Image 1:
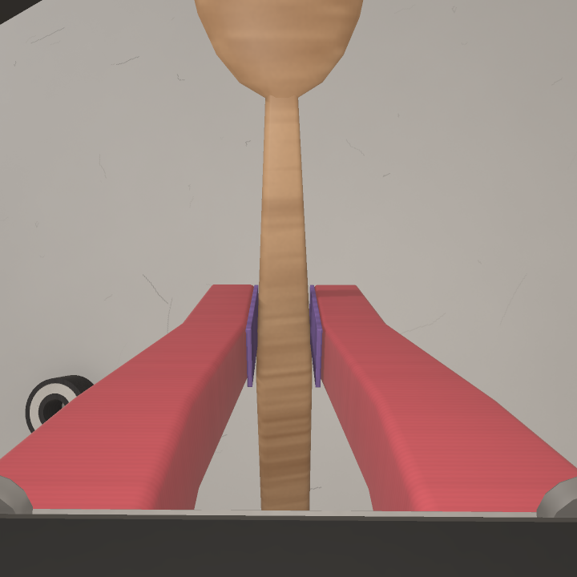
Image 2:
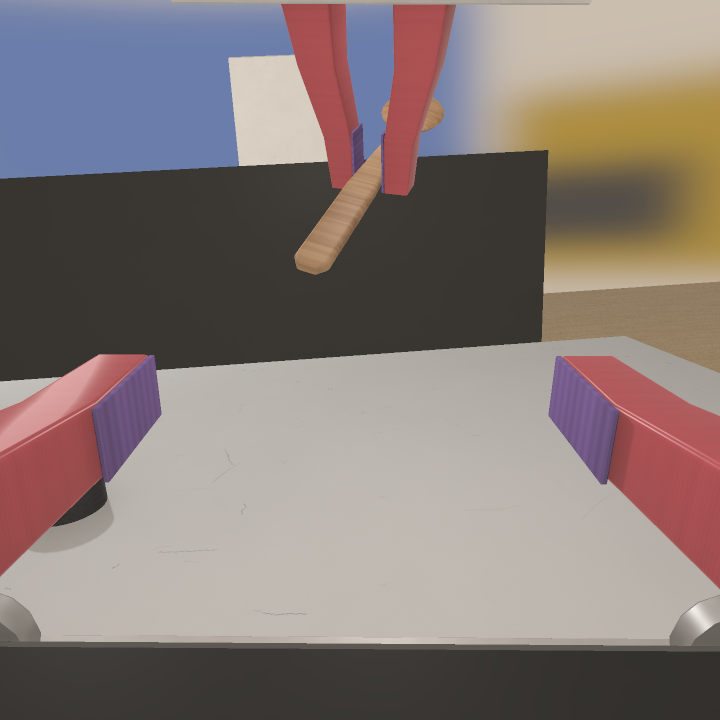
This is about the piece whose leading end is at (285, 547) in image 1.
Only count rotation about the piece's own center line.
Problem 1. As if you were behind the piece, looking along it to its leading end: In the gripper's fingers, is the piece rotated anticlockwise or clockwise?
Anticlockwise
